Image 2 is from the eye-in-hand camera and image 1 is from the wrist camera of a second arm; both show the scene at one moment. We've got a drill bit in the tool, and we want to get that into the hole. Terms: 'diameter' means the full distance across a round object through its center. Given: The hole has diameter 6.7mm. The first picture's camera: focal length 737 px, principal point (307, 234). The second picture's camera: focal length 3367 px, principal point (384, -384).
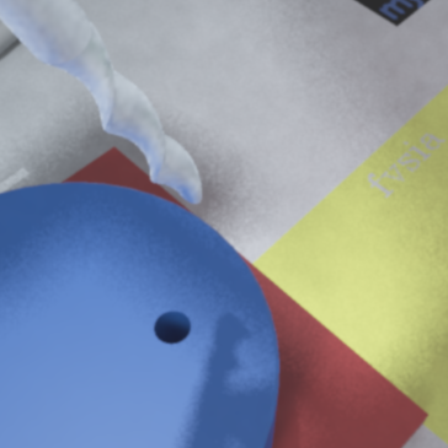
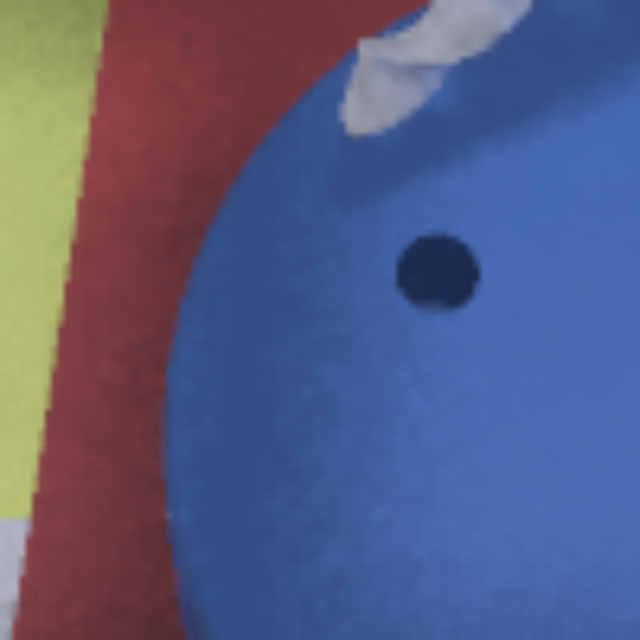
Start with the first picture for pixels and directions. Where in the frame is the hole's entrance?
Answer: (172, 327)
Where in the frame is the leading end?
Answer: (187, 187)
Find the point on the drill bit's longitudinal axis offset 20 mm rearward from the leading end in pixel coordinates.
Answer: (136, 126)
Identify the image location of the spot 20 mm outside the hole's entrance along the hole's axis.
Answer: (162, 272)
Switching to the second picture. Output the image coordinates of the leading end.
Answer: (364, 97)
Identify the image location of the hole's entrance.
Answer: (437, 273)
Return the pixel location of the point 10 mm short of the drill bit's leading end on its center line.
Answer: (416, 51)
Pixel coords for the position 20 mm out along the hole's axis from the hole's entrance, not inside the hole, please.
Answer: (447, 187)
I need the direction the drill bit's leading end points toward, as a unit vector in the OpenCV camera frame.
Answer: [-0.36, 0.44, 0.82]
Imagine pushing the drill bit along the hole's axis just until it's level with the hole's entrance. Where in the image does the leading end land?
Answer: (355, 264)
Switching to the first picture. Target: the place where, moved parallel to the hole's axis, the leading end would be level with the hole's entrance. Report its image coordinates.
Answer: (199, 304)
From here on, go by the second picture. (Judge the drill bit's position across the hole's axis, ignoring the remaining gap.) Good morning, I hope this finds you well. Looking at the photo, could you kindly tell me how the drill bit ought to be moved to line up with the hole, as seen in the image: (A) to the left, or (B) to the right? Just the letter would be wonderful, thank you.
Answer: B
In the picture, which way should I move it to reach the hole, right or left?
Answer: right
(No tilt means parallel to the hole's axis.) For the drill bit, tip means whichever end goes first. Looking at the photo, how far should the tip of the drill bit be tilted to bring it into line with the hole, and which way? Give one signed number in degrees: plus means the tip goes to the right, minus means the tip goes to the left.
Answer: 19.6°
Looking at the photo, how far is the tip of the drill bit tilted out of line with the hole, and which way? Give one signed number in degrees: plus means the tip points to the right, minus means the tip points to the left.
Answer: -19.6°
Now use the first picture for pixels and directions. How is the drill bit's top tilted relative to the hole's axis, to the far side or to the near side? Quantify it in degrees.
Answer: 12.1 degrees to the near side
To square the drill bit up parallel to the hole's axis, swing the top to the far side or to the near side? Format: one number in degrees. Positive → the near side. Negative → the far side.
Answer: -12.1
